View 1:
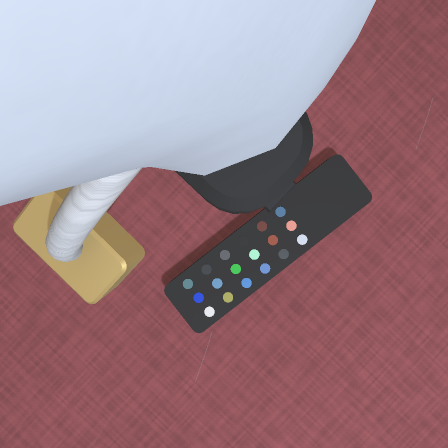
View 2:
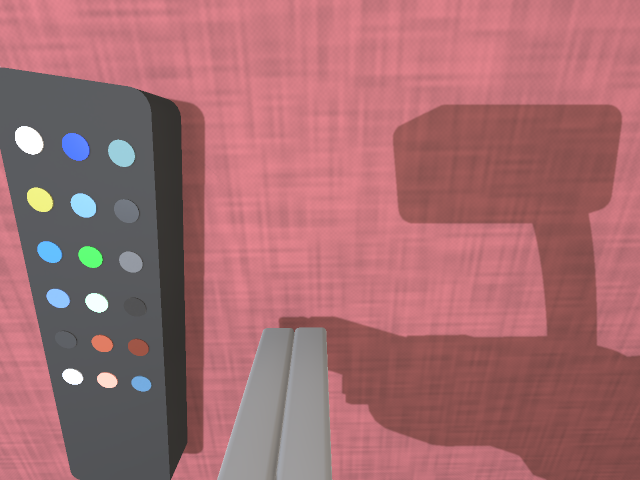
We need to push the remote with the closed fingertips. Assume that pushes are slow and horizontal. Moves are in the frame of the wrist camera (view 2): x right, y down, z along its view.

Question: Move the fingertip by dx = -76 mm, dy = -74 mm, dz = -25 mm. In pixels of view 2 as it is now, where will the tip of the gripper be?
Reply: (20, 123)

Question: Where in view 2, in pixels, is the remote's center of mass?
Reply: (118, 319)

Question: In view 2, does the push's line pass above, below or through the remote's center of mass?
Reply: Above it

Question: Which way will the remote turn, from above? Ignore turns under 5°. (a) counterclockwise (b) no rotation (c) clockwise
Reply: a
